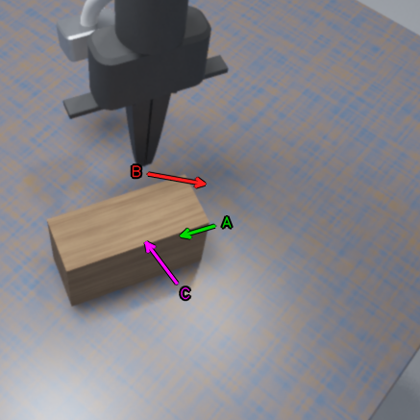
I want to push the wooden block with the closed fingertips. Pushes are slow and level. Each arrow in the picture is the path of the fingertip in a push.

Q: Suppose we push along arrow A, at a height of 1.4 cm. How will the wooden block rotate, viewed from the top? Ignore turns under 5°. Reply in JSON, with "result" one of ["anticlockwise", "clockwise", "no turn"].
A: {"result": "no turn"}
